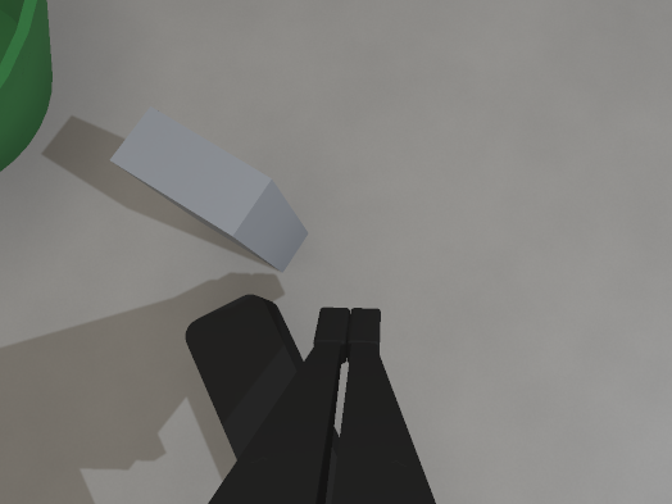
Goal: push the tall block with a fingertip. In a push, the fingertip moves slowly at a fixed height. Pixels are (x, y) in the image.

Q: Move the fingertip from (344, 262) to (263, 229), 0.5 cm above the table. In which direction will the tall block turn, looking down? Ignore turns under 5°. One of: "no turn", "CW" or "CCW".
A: no turn
